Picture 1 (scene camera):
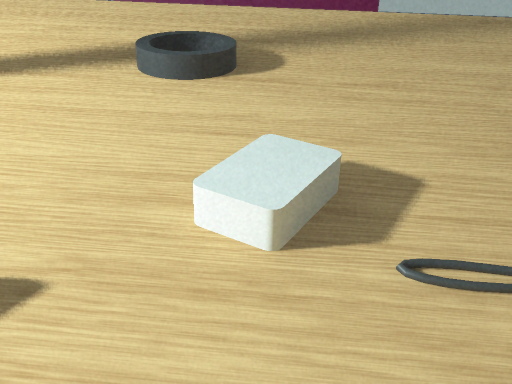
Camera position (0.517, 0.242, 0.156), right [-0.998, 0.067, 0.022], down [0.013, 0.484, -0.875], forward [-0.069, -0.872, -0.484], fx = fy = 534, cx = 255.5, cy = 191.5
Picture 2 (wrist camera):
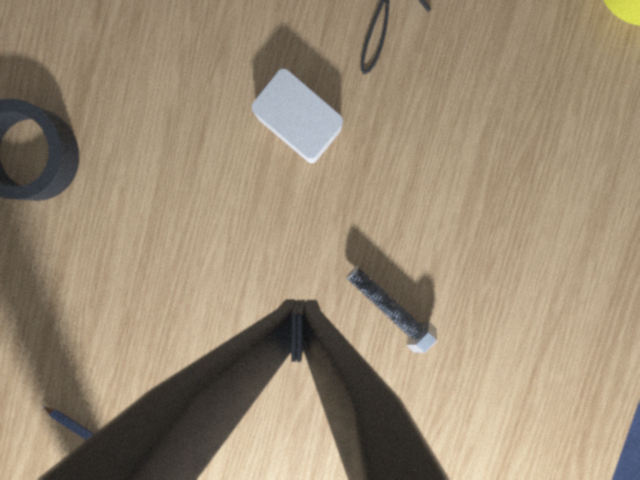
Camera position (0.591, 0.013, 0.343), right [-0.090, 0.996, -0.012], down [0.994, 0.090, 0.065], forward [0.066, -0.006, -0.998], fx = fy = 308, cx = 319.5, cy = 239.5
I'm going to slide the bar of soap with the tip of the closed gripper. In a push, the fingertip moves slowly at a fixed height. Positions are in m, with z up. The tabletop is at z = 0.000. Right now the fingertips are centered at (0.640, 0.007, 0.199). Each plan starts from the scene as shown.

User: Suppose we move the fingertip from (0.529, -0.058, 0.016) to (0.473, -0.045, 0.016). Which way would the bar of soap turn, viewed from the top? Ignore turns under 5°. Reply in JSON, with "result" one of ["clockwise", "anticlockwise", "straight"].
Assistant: {"result": "clockwise"}

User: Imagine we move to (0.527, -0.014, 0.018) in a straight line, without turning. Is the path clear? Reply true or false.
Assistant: false

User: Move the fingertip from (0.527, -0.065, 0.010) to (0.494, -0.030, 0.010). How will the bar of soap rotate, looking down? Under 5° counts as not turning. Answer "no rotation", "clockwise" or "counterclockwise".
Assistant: no rotation

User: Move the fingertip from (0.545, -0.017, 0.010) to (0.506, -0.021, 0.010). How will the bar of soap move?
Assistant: It slides, and turns counterclockwise by about 20° (seen from above).

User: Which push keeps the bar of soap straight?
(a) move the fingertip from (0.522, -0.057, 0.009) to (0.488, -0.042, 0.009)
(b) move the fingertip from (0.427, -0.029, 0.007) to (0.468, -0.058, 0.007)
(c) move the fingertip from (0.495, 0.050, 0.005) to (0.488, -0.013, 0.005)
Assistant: (c)

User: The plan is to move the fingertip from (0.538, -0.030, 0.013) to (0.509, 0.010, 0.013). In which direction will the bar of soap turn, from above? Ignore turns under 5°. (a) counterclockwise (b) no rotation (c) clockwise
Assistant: a

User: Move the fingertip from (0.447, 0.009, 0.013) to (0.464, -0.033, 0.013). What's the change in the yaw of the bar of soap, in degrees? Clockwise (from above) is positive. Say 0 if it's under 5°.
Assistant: -29

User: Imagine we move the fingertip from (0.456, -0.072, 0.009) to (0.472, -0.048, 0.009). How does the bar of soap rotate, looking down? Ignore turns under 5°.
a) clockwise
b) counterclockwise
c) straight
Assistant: c

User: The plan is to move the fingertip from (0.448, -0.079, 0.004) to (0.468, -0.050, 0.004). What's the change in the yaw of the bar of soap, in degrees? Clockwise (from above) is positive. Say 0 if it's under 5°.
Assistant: 0

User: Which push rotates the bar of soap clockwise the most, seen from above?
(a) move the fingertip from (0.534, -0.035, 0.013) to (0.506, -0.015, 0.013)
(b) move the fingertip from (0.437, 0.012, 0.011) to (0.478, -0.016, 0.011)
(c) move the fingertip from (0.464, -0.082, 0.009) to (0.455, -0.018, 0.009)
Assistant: (c)
